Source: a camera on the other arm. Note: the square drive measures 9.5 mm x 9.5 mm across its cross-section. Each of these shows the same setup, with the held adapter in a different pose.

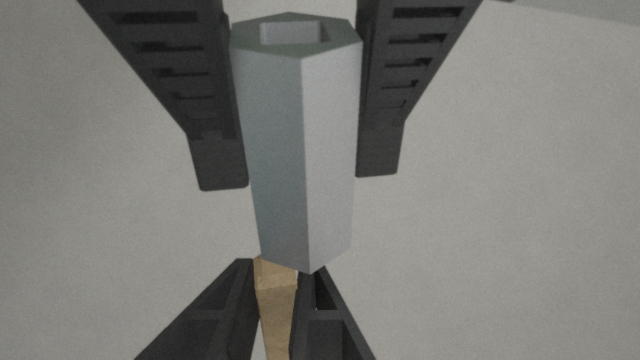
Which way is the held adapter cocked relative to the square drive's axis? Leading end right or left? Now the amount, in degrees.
1 degree right
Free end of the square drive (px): (274, 264)
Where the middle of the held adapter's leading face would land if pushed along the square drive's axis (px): (305, 259)
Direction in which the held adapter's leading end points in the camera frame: [-0.02, 0.79, 0.61]

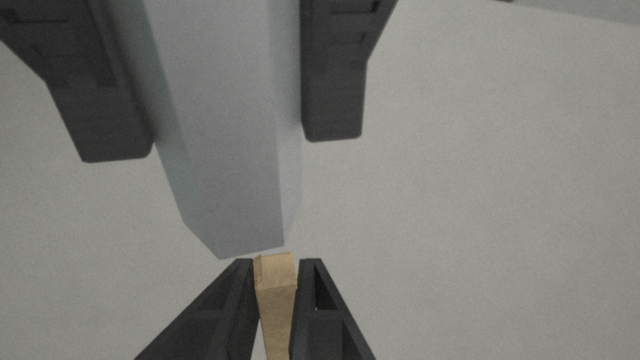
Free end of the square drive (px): (274, 264)
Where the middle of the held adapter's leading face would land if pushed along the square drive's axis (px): (257, 284)
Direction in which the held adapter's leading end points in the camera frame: [-0.06, 0.71, 0.70]

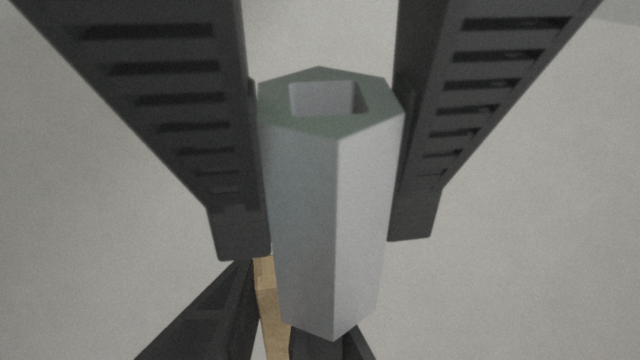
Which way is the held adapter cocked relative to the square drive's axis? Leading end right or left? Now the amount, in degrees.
0 degrees
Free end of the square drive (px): (274, 264)
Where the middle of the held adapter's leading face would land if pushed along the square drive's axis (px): (325, 302)
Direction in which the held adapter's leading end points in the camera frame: [-0.02, 0.79, 0.61]

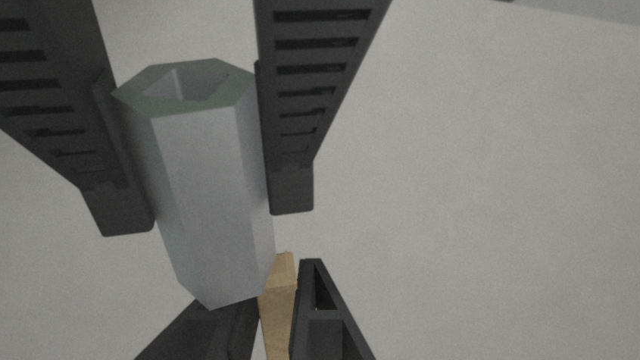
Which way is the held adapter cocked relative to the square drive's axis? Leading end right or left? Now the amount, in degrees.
0 degrees
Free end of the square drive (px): (274, 264)
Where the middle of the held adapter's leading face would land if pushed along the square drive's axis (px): (230, 271)
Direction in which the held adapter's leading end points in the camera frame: [-0.03, 0.79, 0.61]

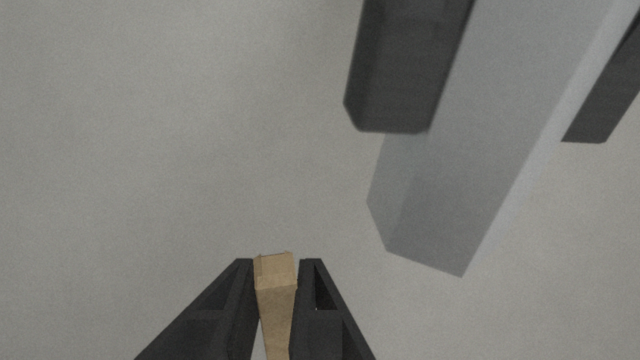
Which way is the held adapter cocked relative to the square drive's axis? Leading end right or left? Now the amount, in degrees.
8 degrees left
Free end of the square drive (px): (274, 264)
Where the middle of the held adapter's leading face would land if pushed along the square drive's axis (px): (405, 321)
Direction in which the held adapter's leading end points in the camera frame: [-0.18, 0.81, 0.56]

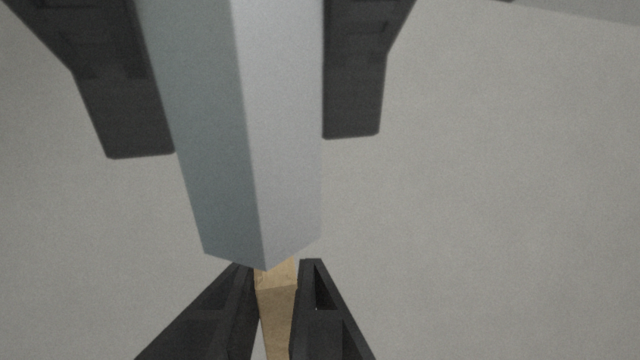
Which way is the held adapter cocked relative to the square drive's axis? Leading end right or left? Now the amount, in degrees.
0 degrees
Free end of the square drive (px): (274, 264)
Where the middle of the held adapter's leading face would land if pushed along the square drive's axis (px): (272, 302)
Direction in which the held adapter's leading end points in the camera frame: [-0.03, 0.79, 0.61]

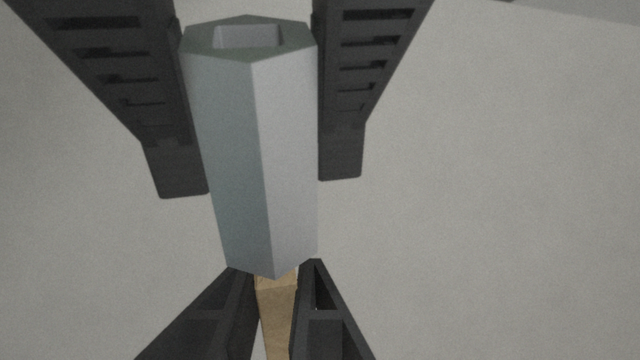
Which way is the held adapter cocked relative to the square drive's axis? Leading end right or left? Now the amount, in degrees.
0 degrees
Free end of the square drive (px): (274, 264)
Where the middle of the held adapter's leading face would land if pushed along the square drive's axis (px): (274, 264)
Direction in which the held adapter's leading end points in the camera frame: [-0.03, 0.79, 0.61]

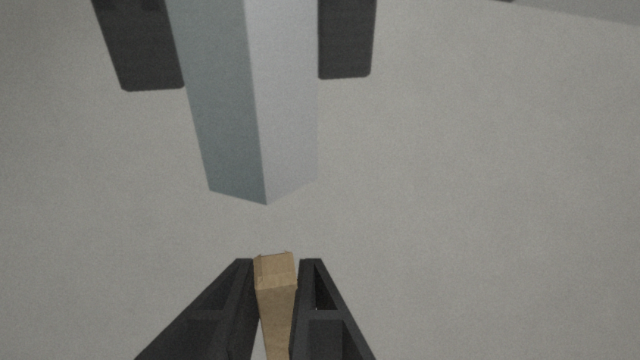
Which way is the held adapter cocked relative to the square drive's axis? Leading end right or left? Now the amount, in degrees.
0 degrees
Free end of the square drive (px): (274, 264)
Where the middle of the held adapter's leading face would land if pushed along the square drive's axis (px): (274, 264)
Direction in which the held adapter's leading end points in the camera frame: [-0.03, 0.79, 0.62]
